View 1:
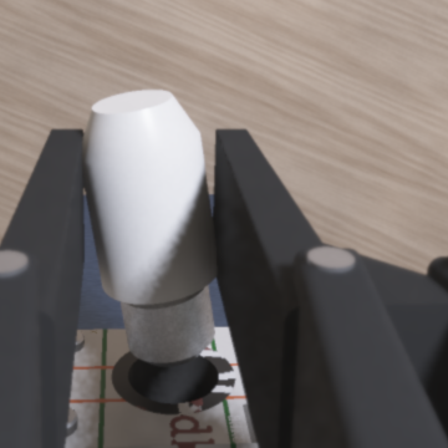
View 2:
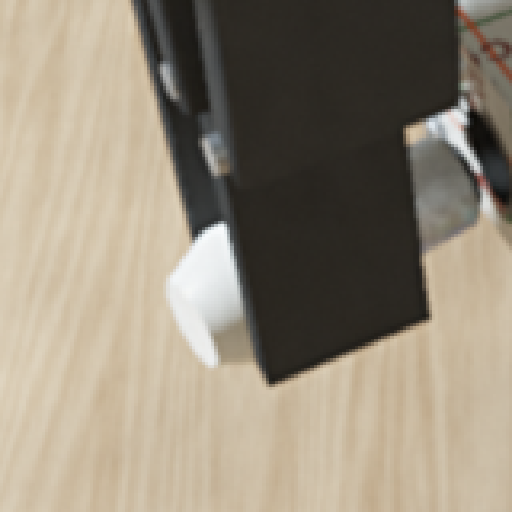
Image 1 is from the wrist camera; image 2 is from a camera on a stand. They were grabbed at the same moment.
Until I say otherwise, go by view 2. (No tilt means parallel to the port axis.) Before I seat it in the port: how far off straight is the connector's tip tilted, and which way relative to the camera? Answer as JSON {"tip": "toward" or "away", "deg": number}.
{"tip": "away", "deg": 6}
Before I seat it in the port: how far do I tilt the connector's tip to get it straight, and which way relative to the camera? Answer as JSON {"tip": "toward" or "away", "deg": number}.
{"tip": "toward", "deg": 6}
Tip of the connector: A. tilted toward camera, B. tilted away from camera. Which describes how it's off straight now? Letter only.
B
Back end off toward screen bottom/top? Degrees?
Toward screen bottom, 7°
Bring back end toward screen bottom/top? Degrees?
Toward screen top, 7°
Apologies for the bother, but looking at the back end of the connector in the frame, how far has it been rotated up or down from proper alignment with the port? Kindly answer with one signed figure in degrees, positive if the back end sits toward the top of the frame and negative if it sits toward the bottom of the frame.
-7°
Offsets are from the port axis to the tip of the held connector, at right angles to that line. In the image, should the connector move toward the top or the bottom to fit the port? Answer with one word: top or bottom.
top
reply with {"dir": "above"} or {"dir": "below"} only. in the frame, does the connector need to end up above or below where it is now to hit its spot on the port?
{"dir": "above"}
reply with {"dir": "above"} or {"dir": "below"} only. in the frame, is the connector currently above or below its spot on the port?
{"dir": "below"}
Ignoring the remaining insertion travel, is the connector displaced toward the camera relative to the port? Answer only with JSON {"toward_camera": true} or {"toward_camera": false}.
{"toward_camera": false}
